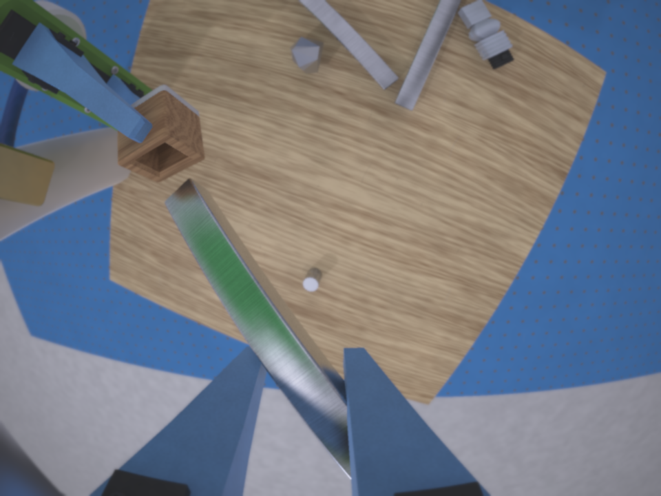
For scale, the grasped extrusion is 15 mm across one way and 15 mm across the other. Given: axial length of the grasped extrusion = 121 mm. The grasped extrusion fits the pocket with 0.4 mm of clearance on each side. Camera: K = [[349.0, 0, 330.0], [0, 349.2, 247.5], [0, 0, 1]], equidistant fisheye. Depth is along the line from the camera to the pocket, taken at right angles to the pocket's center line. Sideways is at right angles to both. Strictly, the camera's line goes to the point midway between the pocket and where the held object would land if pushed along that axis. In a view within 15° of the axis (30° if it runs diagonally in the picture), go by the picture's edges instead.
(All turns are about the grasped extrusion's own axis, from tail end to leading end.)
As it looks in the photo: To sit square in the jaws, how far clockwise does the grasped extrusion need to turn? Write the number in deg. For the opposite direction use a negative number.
17.7

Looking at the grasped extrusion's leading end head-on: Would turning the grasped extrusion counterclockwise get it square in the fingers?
yes

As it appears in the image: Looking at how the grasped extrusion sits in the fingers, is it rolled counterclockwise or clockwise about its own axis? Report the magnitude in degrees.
counterclockwise, 17.7 degrees

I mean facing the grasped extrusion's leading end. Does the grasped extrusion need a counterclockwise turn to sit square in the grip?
yes
